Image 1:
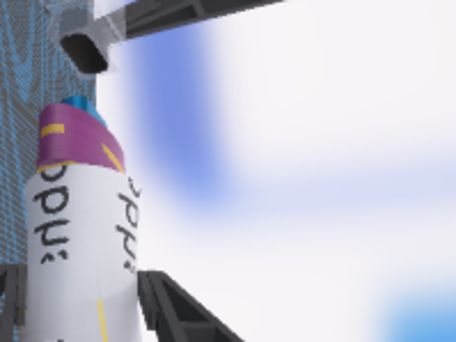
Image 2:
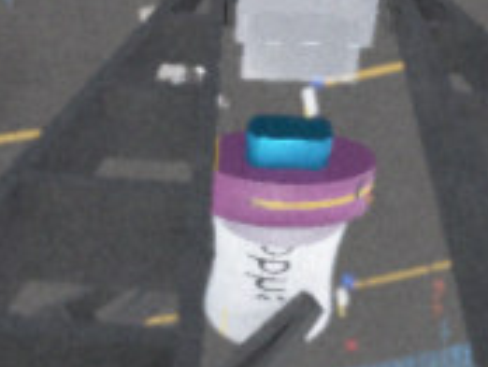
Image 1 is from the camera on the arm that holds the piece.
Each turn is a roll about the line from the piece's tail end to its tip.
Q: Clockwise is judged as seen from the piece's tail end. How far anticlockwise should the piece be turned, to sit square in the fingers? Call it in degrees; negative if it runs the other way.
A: -28.0
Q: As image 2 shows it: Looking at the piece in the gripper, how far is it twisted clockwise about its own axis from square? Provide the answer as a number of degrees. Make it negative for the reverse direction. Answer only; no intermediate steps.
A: 28.0
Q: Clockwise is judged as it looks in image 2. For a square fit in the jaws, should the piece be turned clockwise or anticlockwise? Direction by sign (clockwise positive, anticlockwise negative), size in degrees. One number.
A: -28.0
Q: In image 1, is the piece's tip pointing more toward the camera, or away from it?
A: away
